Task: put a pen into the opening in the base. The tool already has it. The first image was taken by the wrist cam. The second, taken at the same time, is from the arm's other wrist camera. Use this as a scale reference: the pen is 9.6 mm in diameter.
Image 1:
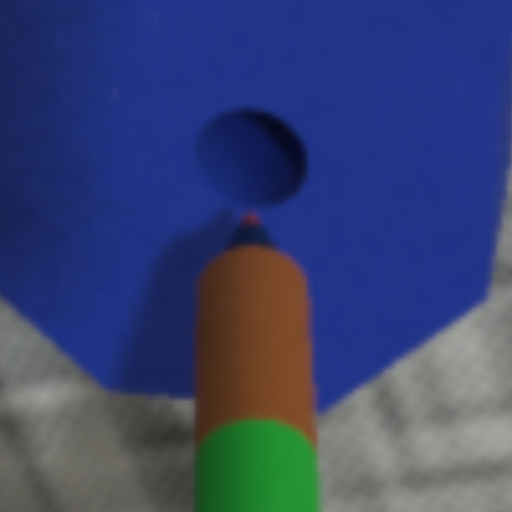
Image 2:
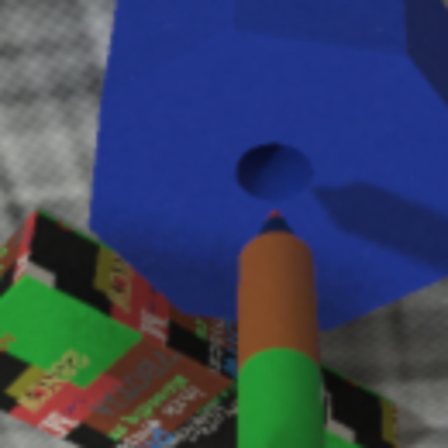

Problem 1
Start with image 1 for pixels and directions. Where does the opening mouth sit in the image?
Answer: x=251, y=159
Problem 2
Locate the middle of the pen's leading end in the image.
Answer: x=250, y=216
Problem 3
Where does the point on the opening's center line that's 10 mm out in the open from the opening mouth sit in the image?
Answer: x=230, y=216
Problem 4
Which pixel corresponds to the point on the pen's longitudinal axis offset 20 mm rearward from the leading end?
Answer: x=253, y=348
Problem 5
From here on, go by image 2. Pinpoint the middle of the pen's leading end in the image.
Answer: x=275, y=212
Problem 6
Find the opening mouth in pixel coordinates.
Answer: x=274, y=172
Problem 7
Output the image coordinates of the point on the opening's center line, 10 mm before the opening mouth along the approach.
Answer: x=272, y=223
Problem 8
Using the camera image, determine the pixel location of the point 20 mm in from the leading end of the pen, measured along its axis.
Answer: x=277, y=300
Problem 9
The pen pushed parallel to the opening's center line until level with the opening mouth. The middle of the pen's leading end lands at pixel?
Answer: x=276, y=163
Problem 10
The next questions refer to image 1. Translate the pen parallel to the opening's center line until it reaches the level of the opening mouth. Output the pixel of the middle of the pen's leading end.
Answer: x=269, y=161
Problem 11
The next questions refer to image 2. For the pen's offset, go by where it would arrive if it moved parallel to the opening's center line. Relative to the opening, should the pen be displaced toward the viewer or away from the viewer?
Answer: Away from the viewer
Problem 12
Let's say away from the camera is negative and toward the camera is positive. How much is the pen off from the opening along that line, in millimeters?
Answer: +1.7 mm
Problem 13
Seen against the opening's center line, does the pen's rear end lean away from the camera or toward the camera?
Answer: Toward
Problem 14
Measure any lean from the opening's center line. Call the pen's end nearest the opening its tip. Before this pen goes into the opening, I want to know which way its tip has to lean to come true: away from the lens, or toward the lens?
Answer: Toward the lens
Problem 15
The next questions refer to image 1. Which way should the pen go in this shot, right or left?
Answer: It should go left.
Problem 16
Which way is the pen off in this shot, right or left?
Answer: It's off to the right.
